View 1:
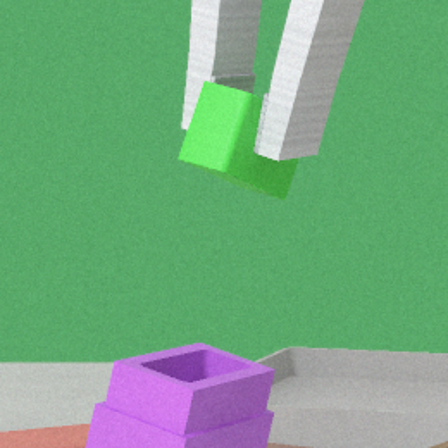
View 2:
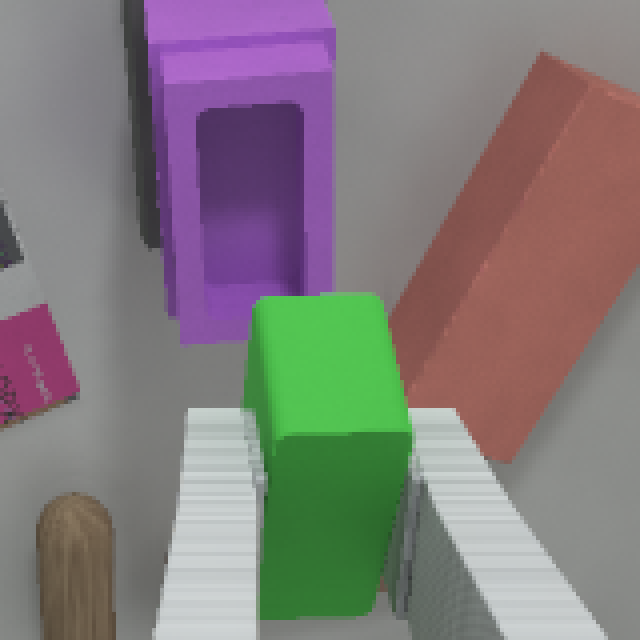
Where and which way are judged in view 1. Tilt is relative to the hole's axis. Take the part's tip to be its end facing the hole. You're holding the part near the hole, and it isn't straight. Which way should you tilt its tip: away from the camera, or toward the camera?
away
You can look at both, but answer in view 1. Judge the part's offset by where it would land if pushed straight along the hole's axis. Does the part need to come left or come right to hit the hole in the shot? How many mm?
Right, 1.8 mm
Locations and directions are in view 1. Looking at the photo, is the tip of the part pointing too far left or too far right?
It's pointing too far left.
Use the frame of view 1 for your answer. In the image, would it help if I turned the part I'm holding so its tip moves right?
Yes
